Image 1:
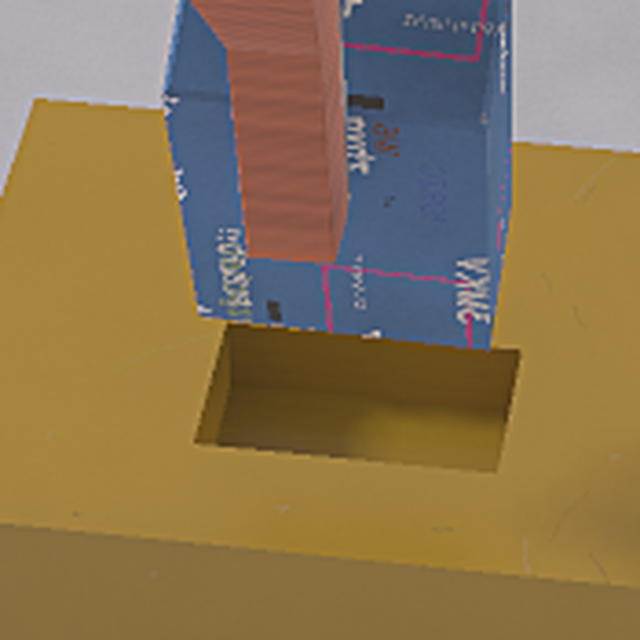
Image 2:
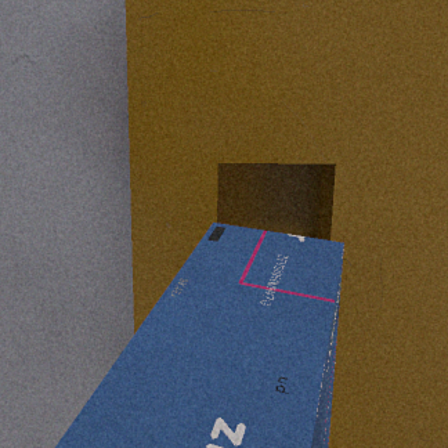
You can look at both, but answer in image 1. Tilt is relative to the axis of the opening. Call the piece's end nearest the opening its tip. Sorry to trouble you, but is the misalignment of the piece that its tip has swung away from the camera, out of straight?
Yes
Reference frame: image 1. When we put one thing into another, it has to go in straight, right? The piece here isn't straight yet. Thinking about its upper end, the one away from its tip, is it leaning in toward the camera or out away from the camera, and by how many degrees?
In toward the camera, 20 degrees.
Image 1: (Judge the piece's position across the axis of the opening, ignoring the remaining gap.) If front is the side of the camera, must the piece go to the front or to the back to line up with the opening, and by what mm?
To the back, 3.5 mm.
